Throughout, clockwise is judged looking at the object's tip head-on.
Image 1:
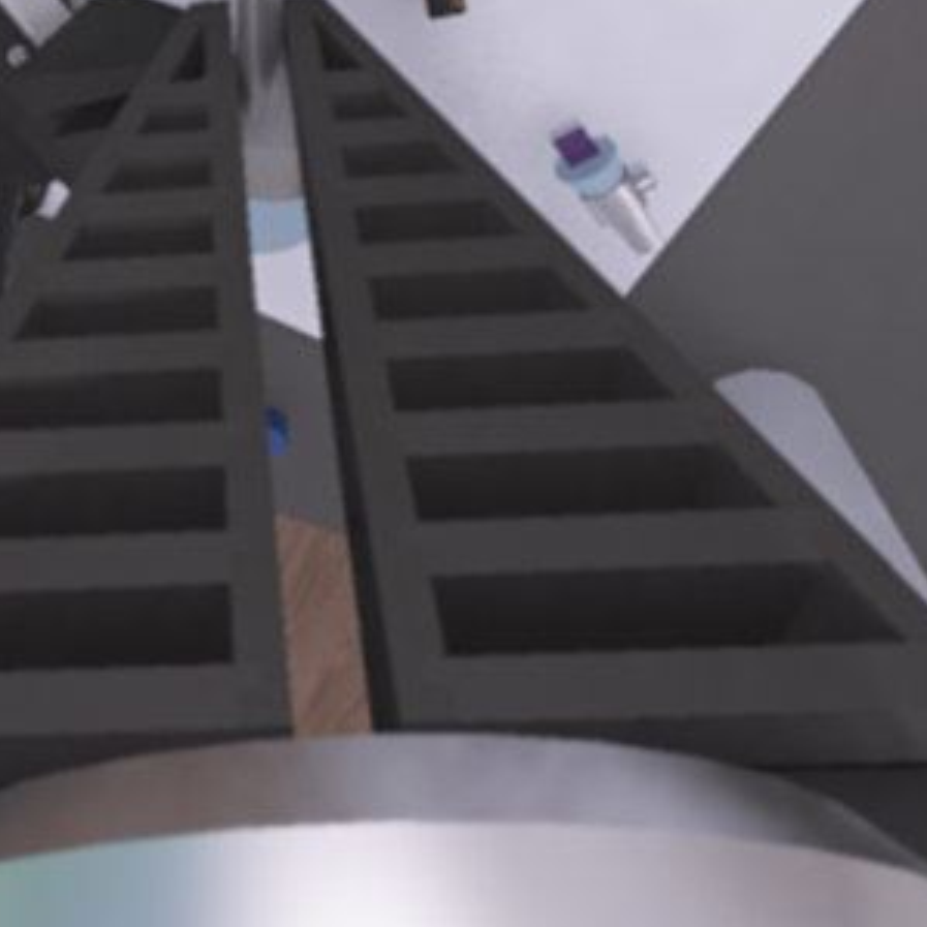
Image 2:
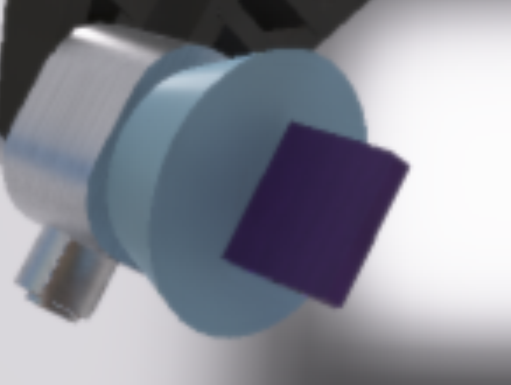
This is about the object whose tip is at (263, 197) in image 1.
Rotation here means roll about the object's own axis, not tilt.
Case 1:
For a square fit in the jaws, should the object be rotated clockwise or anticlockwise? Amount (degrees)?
Clockwise, 11°
